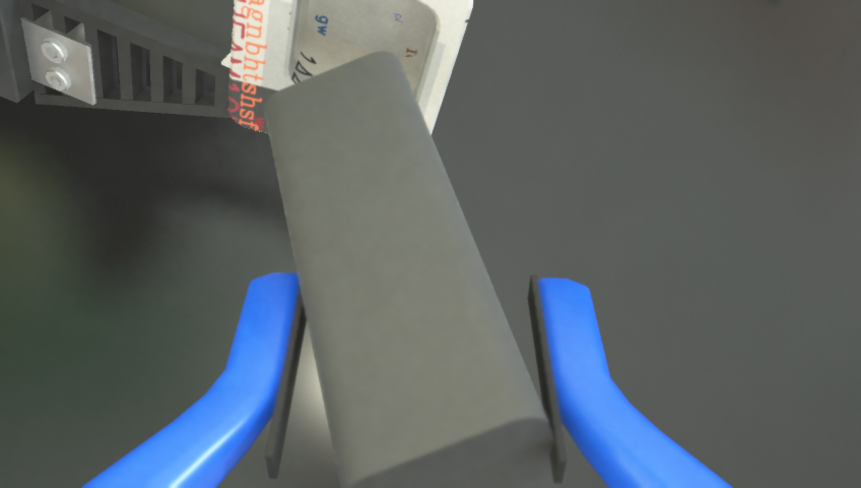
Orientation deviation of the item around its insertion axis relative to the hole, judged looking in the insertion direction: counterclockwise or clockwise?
counterclockwise

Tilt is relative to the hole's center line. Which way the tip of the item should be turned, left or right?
It should be turned to the right.

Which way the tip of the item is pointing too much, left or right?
It points too much to the left.

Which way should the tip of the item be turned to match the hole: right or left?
Right

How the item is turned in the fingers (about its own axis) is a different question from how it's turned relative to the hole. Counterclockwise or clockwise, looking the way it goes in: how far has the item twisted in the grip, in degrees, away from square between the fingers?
counterclockwise, 17 degrees

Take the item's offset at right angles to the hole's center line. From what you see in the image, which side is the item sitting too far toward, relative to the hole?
The right

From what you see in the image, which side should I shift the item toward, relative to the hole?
The left

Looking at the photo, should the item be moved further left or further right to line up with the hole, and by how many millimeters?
Further left, 1.4 mm

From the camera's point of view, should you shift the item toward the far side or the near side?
The near side

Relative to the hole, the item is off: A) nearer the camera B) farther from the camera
B

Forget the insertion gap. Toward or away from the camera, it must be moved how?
Toward the camera
